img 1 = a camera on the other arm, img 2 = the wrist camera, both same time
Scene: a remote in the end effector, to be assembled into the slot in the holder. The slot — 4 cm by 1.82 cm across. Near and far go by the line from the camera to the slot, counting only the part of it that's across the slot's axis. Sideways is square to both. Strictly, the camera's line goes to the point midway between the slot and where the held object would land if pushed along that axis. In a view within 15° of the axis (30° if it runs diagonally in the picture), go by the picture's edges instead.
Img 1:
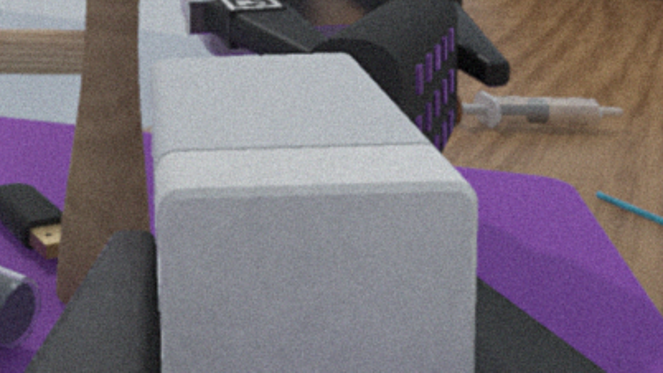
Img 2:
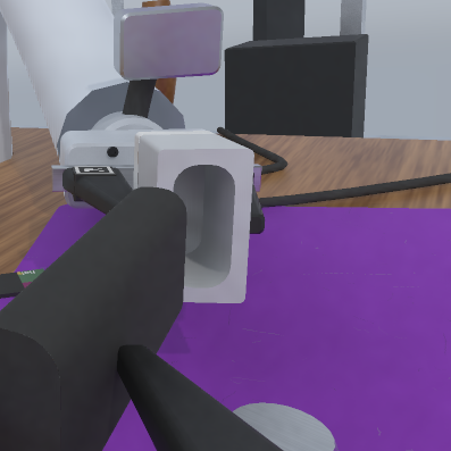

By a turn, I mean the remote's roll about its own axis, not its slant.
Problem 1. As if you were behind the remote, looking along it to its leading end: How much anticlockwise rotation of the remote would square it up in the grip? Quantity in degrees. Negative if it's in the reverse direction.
-2
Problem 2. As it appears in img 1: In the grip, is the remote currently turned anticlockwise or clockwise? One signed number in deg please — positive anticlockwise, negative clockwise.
-2
